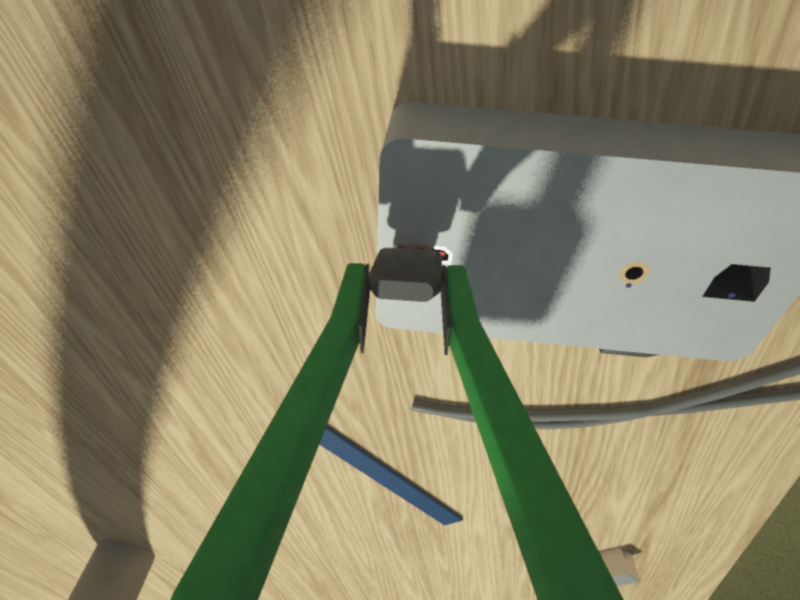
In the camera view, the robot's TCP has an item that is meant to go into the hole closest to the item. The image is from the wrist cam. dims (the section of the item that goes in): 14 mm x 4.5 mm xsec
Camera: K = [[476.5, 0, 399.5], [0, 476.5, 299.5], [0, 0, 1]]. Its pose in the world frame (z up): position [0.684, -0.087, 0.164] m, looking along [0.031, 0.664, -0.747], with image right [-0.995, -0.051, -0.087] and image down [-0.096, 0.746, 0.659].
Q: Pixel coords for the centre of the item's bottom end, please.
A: x=411, y=250

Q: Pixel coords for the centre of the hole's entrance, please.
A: x=428, y=253

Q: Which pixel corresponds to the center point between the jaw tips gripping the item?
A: x=405, y=278

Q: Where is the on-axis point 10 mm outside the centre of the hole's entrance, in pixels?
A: x=426, y=271

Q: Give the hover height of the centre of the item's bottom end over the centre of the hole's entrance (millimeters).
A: 1.9

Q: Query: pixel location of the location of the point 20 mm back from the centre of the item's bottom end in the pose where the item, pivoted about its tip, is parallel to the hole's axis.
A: x=407, y=288

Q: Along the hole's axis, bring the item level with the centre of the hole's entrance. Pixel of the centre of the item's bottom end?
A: x=412, y=247

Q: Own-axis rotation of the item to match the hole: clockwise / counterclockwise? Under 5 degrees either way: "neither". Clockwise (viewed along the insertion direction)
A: neither

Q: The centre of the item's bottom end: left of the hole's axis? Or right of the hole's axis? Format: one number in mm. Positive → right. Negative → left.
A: -5.6

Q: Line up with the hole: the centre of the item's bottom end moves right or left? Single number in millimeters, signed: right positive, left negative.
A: 5.6

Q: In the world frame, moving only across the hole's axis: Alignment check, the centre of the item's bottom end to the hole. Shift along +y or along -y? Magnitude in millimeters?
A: 2.1 mm +y

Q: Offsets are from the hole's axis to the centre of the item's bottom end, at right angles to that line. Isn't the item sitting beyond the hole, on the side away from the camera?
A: No

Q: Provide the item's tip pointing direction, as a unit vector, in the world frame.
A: [-0.02, 0.31, -0.95]

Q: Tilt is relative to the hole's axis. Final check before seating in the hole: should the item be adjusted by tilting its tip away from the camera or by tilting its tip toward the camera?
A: It should be adjusted by tilting its tip 17.9° toward the camera.

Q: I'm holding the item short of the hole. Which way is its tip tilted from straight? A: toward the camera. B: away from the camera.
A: B

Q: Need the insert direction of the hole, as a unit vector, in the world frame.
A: [0.00, 0.00, -1.00]
